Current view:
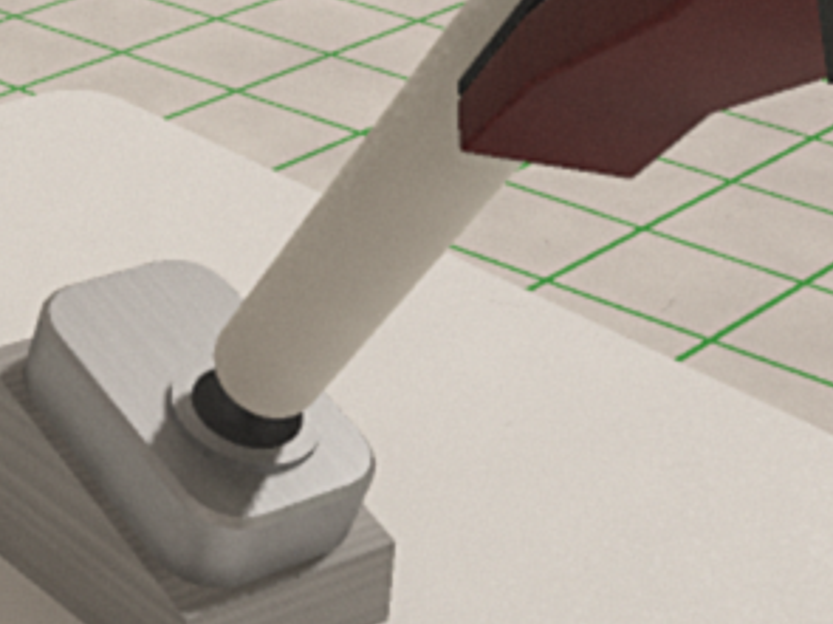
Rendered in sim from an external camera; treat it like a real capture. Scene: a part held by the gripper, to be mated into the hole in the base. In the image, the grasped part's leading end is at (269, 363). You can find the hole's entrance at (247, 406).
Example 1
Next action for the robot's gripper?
Tilt the part's rear end 9° left and 19° away from the camera, pivoting on its tip. Move the part 0.8 mm left. Then slide it straight in.
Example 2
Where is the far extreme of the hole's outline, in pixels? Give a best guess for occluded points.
(261, 371)
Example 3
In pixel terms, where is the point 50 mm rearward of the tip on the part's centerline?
(392, 210)
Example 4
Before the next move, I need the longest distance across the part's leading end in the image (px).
117 px
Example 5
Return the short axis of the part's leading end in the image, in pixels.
99 px
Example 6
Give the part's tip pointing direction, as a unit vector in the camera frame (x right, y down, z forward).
[-0.23, 0.44, 0.87]
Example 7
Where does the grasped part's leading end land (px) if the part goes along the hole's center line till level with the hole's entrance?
(252, 407)
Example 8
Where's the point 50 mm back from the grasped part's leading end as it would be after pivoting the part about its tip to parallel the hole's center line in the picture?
(369, 105)
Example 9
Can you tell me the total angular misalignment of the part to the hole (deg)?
21°
